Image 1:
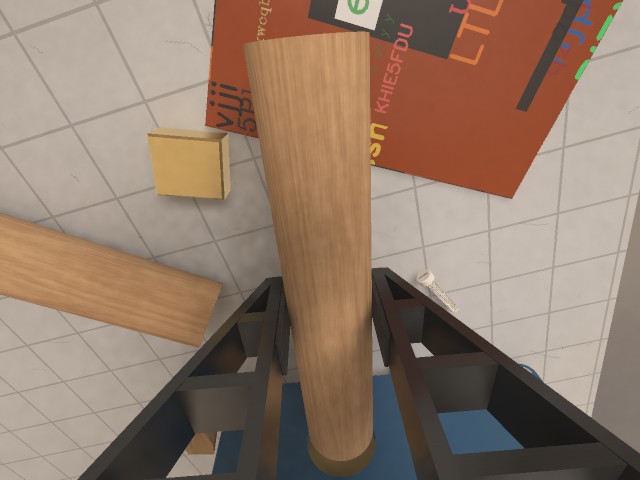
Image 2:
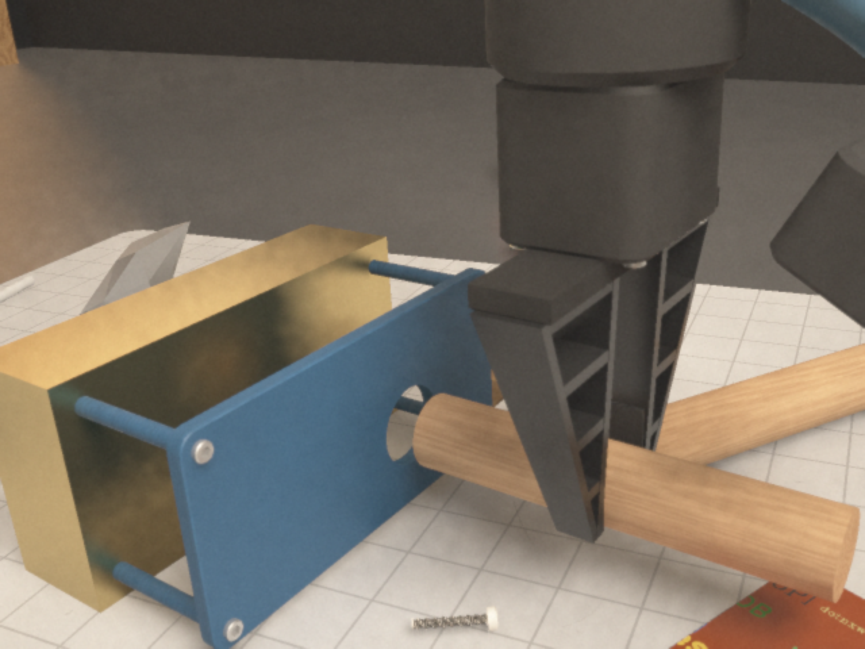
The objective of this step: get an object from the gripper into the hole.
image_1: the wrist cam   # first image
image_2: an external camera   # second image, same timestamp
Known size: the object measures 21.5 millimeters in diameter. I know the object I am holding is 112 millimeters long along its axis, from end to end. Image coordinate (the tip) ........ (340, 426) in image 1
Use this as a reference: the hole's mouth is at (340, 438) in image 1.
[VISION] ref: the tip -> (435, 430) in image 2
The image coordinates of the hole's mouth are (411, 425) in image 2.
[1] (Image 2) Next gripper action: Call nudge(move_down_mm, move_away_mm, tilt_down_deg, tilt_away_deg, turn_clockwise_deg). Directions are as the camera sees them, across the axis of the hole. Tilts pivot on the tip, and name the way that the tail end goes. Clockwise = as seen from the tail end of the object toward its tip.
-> nudge(0.6, 0.7, 0, 0, 0)
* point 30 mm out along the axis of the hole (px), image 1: (335, 382)
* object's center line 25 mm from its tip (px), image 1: (336, 376)
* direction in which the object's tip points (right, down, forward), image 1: [0.08, 0.87, 0.48]
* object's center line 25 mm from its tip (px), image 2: (510, 452)
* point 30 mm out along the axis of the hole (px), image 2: (499, 451)
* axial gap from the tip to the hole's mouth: 8.6 mm
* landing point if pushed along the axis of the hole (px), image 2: (411, 422)
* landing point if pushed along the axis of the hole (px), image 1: (341, 441)
